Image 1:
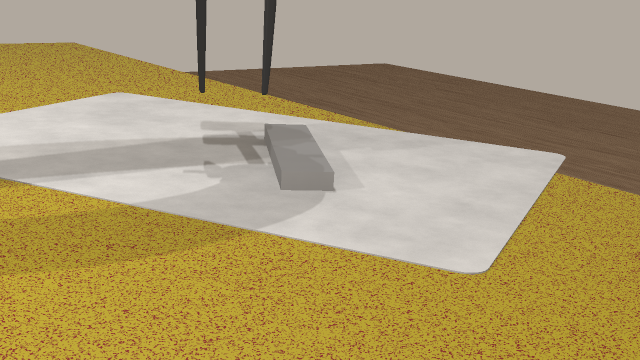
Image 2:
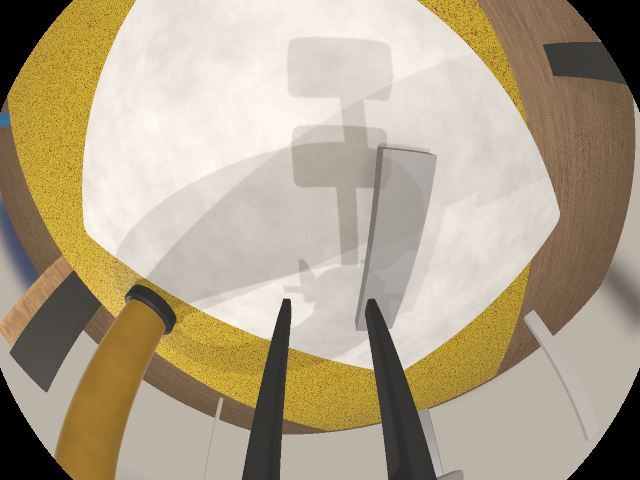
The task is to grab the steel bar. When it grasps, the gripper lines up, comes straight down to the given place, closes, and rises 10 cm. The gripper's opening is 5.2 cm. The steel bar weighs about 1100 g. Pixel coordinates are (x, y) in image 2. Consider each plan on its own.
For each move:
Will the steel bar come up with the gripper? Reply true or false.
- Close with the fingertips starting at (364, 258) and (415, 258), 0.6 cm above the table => true
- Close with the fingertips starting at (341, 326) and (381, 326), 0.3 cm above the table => false
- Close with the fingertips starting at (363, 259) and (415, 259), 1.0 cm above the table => true
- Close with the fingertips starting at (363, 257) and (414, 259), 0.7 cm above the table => true
